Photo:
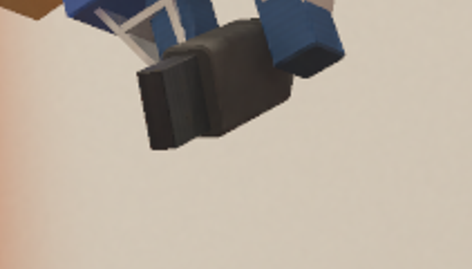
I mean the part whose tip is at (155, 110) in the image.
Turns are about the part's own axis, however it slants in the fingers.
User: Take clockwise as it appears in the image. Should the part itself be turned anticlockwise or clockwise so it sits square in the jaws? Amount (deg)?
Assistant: Anticlockwise, 23°

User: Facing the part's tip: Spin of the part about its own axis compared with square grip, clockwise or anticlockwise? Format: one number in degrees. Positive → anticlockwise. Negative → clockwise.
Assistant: -23

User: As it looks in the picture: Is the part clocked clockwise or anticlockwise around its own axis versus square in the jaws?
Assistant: Clockwise
